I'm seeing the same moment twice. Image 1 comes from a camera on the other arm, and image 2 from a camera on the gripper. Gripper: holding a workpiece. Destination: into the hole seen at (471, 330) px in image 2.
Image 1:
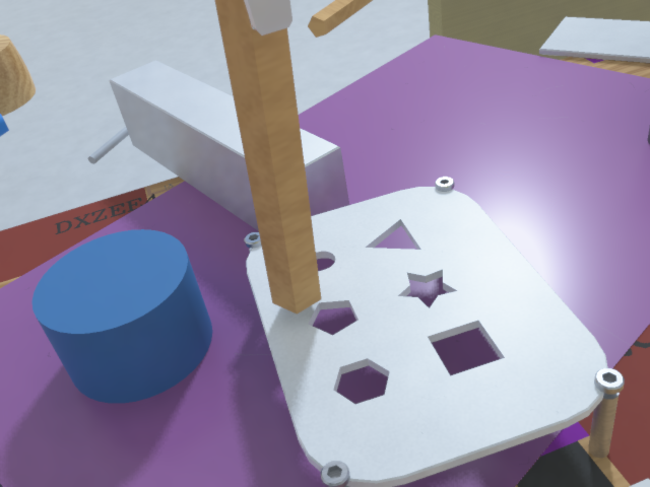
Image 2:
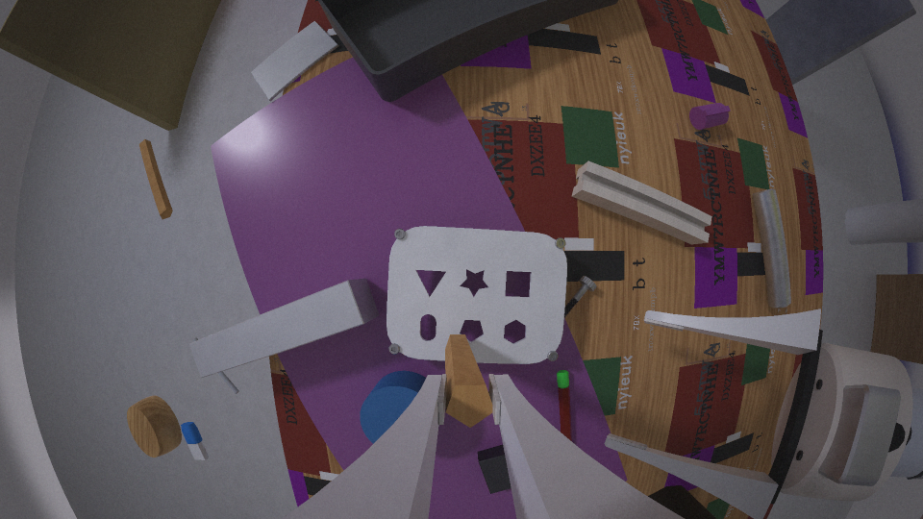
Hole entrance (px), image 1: [333, 316]
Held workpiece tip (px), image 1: [297, 295]
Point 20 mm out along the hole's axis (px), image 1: [322, 261]
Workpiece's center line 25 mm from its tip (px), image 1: [286, 226]
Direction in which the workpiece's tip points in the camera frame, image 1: [0.09, 0.77, 0.63]
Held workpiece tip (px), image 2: [457, 344]
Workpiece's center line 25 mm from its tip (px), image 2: [459, 353]
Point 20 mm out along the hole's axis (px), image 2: [473, 337]
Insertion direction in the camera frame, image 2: [0.00, 0.03, 1.00]
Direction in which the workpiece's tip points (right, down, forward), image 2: [-0.05, 0.08, 1.00]
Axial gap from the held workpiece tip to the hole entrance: 4.4 mm
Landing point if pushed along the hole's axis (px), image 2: [457, 343]
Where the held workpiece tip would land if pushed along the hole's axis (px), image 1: [299, 306]
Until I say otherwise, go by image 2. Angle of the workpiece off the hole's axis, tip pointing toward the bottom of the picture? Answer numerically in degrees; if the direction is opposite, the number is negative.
3
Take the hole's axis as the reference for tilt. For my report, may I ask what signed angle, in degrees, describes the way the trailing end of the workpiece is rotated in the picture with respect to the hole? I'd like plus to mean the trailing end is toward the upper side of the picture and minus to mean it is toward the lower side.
+3°
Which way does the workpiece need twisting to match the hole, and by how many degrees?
Clockwise, 3°
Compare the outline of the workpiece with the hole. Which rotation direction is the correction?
Clockwise
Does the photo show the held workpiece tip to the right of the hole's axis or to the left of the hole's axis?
Left
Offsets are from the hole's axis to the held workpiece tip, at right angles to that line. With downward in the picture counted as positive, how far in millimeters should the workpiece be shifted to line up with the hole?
-7.5 mm
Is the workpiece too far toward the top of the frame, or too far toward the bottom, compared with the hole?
Too far toward the bottom
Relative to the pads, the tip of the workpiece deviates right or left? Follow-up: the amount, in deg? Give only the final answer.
3° left
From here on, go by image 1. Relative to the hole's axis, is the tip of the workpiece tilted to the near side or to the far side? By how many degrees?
2° to the far side
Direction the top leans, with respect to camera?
Toward the camera.
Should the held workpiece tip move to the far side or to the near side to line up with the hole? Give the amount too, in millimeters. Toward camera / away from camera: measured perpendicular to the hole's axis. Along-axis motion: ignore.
6.8 mm to the near side
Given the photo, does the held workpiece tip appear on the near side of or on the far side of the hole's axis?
Far side
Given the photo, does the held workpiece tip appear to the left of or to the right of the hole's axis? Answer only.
Left
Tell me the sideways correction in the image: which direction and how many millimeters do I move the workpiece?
Right, 8.8 mm
